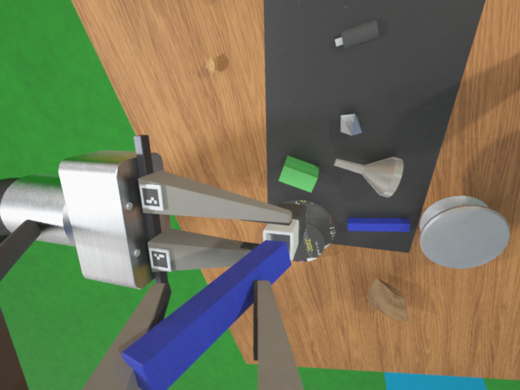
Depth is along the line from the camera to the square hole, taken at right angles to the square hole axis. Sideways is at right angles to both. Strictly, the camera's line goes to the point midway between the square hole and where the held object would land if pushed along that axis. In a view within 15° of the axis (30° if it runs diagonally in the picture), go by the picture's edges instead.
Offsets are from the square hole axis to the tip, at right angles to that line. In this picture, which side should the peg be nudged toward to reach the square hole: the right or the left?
It should be nudged toward the left.
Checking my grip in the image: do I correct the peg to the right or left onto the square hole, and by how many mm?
Left, 1.9 mm
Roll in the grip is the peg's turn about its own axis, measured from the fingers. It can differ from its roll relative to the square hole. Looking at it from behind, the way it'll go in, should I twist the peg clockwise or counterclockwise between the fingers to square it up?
clockwise
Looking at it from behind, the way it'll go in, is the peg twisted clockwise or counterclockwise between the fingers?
counterclockwise
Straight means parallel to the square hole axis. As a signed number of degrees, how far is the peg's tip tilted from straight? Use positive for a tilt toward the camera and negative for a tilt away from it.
+13°
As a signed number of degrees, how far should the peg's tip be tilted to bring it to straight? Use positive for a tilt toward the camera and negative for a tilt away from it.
-13°
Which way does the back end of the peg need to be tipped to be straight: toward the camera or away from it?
The back end needs to be tipped toward the camera.
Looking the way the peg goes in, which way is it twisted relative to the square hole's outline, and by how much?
Counterclockwise, 12°
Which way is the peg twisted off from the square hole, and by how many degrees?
Counterclockwise, 12°
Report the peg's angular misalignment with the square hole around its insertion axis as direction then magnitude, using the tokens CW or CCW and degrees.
CCW 12
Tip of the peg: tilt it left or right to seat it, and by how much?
Left by 17°
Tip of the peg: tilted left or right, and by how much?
Right by 17°
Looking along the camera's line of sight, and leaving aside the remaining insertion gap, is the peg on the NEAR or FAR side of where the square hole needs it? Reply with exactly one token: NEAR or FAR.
NEAR
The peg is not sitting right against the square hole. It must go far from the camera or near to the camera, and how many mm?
Far from the camera, by 3.7 mm.
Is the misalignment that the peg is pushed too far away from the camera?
No
